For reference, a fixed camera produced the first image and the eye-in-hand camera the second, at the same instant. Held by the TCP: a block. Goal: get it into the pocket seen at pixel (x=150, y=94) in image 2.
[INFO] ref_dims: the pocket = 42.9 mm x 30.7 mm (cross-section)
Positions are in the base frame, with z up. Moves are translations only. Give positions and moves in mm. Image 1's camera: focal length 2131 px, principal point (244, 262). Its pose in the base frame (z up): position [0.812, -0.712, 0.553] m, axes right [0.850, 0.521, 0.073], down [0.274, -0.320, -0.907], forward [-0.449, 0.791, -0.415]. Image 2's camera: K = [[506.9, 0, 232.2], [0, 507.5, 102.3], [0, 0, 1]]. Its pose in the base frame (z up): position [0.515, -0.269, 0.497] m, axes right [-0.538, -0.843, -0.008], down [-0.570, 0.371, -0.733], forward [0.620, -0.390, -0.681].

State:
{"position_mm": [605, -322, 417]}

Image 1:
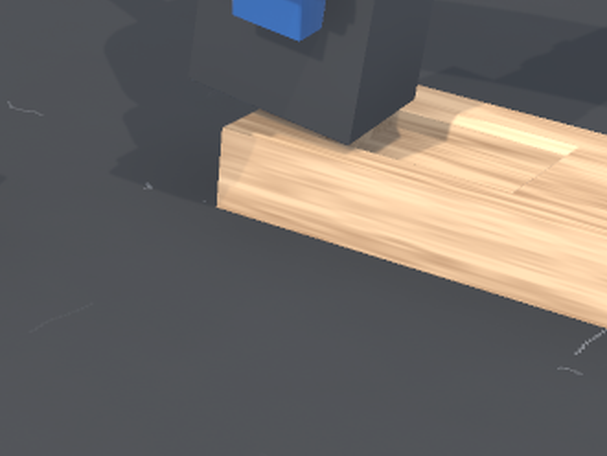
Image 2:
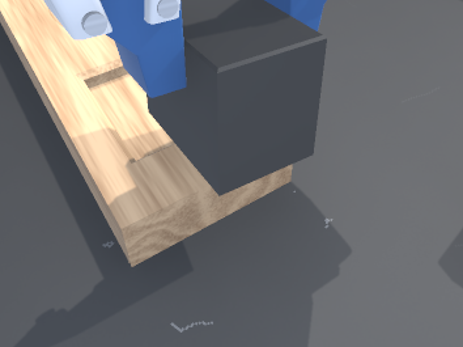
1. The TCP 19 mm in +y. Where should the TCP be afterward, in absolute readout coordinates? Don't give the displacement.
[605, -303, 417]
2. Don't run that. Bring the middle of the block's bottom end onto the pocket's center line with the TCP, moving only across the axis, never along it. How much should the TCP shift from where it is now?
[33, 8, 0]
